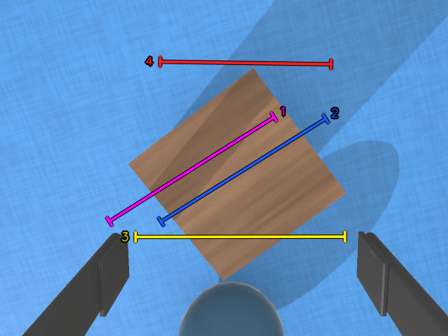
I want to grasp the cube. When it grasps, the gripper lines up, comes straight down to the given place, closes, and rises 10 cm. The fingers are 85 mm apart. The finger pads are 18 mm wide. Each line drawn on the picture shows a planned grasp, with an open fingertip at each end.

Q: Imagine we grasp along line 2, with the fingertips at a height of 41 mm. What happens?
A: It's held firmly, and lifts cleanly.
